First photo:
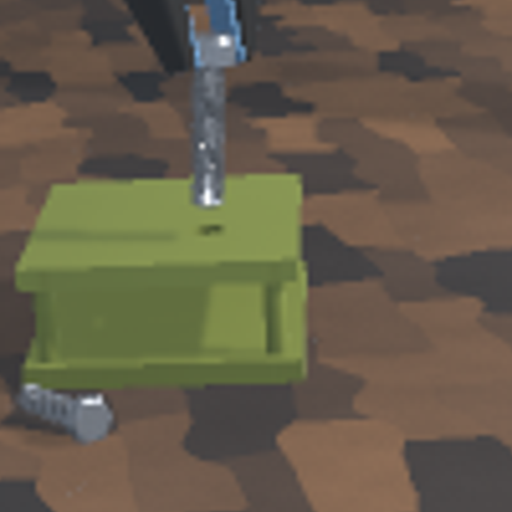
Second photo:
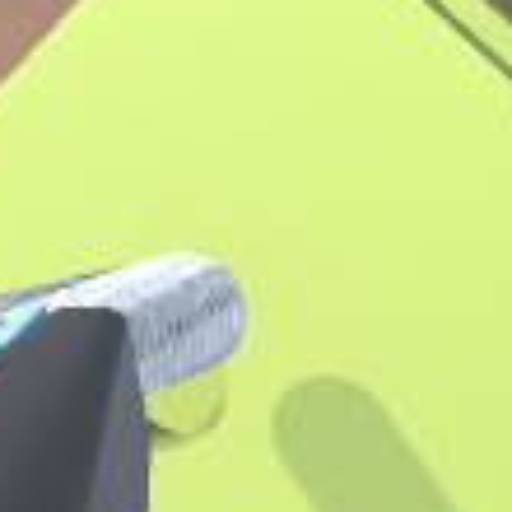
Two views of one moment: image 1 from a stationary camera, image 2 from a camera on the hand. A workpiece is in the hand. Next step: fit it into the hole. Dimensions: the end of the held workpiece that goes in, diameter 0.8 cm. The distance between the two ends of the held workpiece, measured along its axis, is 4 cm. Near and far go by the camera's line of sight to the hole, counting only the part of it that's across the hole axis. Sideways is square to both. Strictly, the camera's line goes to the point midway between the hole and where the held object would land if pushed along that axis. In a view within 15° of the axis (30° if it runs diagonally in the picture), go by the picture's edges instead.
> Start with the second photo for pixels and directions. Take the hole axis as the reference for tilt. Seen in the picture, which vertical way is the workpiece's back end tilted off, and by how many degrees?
Up, 3°

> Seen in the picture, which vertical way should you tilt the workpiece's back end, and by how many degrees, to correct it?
Down, 3°

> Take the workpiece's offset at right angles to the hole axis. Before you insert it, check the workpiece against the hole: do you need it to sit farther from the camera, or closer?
Farther

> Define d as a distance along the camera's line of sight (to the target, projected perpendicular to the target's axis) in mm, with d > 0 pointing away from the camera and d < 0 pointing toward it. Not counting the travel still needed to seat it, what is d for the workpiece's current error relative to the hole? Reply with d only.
-7.0

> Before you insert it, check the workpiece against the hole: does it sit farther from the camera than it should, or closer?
Closer

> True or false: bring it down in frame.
True
